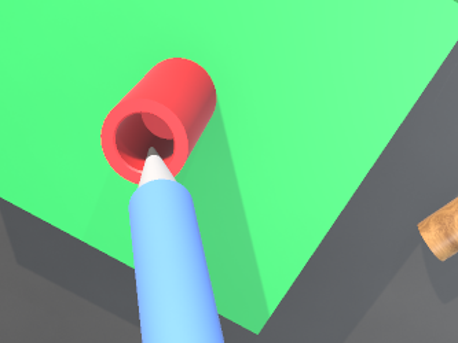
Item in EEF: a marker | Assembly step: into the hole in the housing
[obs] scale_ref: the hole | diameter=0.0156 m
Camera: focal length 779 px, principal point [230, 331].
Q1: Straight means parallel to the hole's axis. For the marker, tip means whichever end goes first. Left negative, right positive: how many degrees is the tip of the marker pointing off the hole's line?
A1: -17°

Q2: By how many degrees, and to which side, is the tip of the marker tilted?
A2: 17° to the left

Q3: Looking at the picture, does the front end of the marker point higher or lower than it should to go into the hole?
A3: higher

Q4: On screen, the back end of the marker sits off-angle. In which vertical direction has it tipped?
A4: Down

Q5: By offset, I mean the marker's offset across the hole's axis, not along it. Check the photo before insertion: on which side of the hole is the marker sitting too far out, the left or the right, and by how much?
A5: The right, 3.5 mm

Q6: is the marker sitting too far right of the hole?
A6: yes

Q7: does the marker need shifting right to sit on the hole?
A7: no
